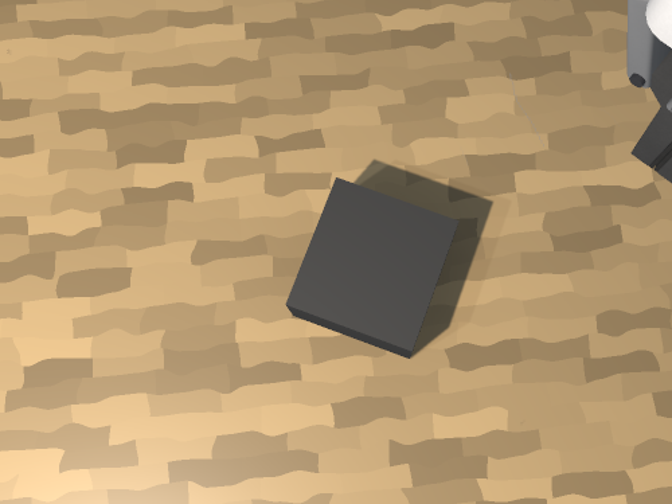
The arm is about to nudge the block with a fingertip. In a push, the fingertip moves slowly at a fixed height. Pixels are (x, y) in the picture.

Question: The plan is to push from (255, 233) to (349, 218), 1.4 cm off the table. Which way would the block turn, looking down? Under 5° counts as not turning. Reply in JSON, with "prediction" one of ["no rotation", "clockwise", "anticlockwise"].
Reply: {"prediction": "clockwise"}
